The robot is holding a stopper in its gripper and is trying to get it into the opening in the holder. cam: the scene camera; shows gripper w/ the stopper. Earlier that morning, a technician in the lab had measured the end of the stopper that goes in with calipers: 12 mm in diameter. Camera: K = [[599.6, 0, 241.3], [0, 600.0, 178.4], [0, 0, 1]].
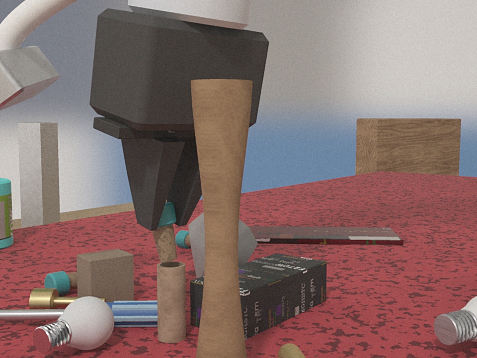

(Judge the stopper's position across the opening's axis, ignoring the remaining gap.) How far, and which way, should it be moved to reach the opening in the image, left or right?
1 mm right
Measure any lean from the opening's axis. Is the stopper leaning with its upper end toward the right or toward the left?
Its upper end is leaning toward the left.
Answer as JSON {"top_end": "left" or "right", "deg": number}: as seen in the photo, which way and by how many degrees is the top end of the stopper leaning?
{"top_end": "left", "deg": 10}
